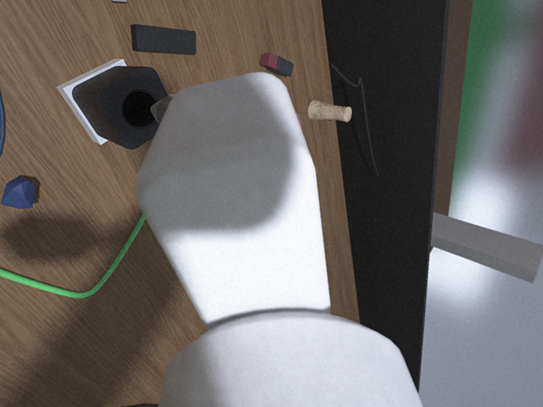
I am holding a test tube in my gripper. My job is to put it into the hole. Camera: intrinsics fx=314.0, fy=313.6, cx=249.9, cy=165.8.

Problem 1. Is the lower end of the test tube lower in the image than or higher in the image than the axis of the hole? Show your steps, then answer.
Tip at x=154, y=109, hole at x=142, y=109
Gap along the axis ≈ 18.2 mm
Pushed straight in, it lands at x=142, y=106
Its miss has a component of 3.1 px toward the top of the picture
Scale that way ≈ 1.37 px/mm
Offset = 3.1 / 1.37 = 2.3 mm
=> Higher

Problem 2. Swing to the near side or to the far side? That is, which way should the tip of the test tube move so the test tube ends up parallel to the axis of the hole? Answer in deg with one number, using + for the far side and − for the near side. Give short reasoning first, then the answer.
If it were straight, the test tube would be seen about 28° from end-on
It's seen about 32° from end-on
Its rear end leans 32 - 28 = 4° to the far side, so its tip points to the near side
=> 4

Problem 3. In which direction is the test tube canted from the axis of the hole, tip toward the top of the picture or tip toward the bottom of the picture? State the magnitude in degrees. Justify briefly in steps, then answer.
Tip at x=154, y=109
10 mm back along its center line: x=162, y=111
If it were straight, that would be at x=161, y=110
The difference has a component of 0.2 px toward the bottom of the picture
At about 1.49 px/mm, that's 0.2 / 1.49 = 0.1 mm
Its rear end leans asin(0.1 / 10) = 1° that way, so its tip points toward the top of the picture
=> 1° up

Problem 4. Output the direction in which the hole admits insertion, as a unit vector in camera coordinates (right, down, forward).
[-0.70, -0.23, 0.68]

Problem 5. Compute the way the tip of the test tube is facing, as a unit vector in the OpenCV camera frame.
[-0.74, -0.25, 0.62]
